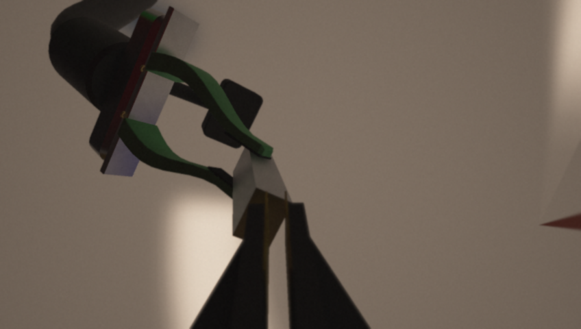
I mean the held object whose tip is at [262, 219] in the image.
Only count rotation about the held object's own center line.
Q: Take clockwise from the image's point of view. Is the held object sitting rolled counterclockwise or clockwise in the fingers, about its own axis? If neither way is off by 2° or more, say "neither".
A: neither
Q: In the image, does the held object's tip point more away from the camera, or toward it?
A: Toward
